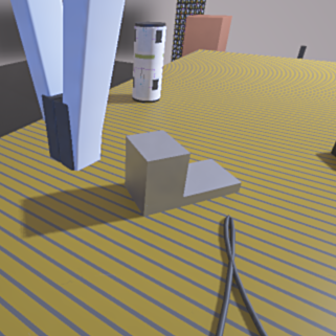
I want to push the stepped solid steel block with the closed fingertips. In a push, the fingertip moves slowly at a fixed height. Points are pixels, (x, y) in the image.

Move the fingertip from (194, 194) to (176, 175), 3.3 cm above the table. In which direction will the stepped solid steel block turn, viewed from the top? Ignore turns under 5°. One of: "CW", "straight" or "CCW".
straight
